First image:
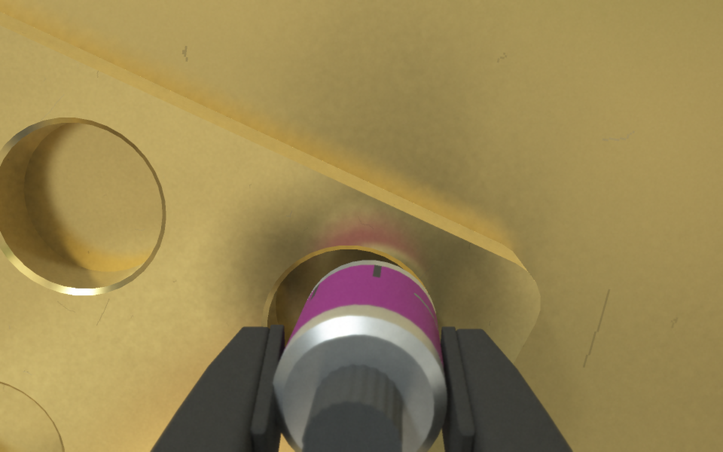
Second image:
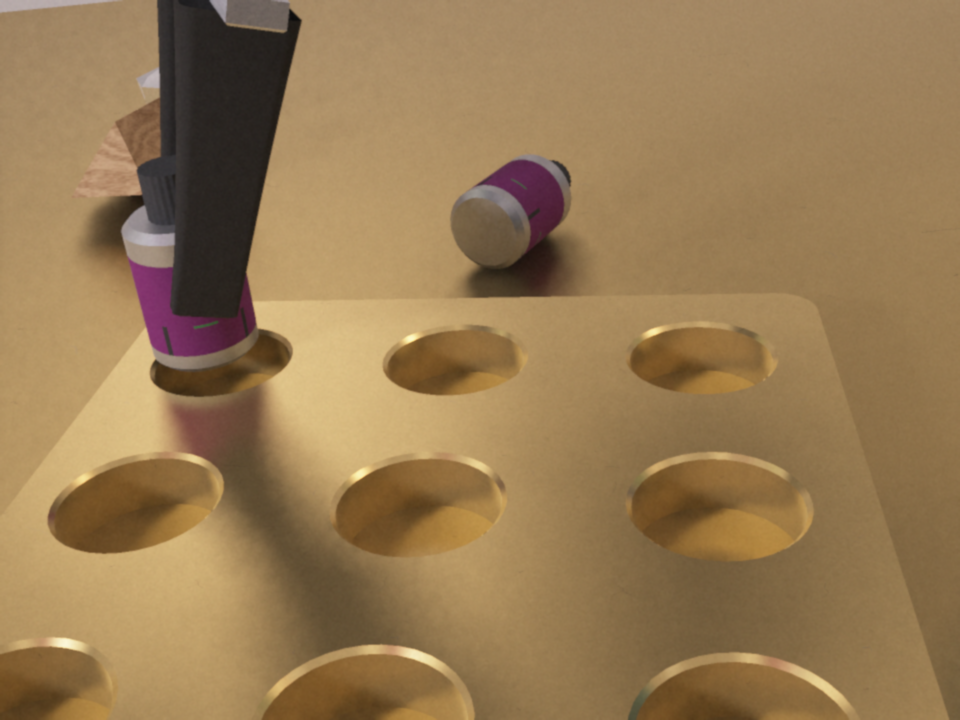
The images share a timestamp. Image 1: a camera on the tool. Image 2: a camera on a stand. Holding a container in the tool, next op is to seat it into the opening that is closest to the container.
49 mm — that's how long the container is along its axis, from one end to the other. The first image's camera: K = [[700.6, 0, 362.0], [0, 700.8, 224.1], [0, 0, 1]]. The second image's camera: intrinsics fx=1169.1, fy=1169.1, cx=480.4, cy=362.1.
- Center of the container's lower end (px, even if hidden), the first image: [370, 321]
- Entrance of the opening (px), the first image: [349, 330]
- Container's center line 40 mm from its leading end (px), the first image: [356, 415]
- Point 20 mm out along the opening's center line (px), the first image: [344, 372]
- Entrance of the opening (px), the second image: [221, 360]
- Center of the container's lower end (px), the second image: [207, 348]
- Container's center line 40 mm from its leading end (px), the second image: [173, 201]
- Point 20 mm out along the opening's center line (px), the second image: [207, 288]
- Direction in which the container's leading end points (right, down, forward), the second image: [0.08, 0.85, 0.52]
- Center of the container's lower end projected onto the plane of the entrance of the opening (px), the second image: [209, 355]
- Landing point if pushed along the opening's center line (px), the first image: [370, 318]
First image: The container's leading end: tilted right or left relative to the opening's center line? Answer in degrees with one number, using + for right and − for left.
+2
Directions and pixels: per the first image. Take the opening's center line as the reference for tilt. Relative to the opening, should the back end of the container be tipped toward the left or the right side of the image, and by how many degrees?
Toward the right side, 2 degrees
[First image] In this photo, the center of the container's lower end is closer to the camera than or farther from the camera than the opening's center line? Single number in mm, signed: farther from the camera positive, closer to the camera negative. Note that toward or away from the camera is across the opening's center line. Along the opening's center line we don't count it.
-2.9
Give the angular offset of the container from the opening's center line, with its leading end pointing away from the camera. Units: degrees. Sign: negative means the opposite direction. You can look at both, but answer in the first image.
+1
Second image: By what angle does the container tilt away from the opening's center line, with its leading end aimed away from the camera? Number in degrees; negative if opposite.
+2
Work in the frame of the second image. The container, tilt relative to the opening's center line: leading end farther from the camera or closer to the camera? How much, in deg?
Farther, 2 degrees
